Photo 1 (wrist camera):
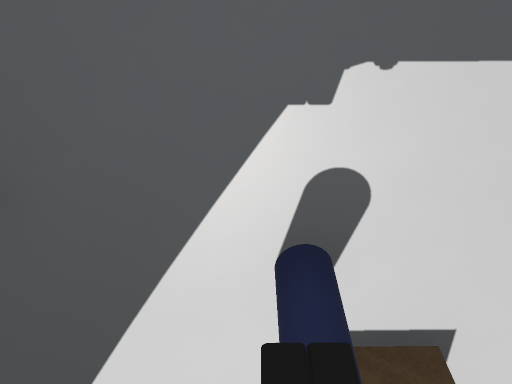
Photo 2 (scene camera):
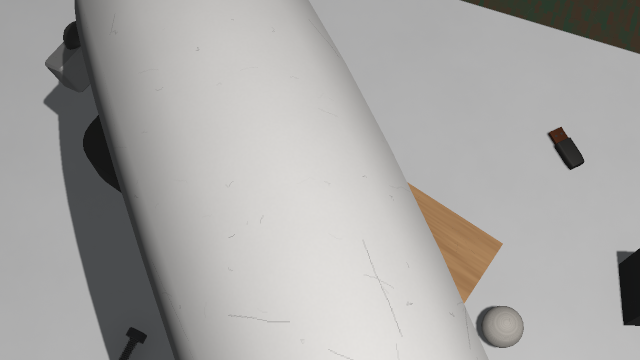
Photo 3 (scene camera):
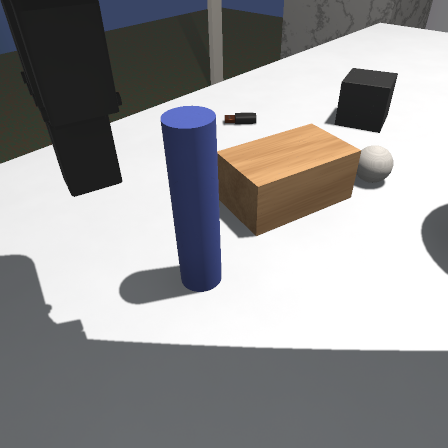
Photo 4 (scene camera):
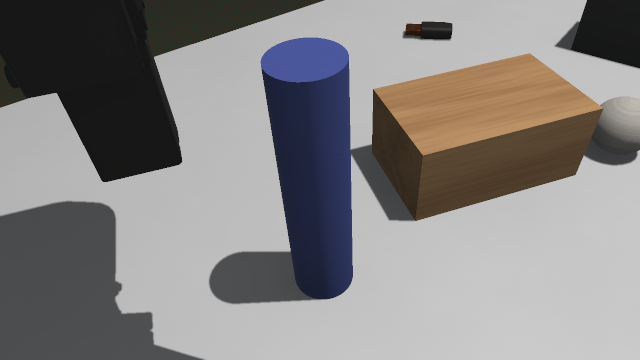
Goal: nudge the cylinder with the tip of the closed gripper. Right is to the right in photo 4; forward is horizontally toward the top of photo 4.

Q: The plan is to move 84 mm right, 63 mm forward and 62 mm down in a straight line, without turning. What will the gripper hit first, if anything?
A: The cylinder
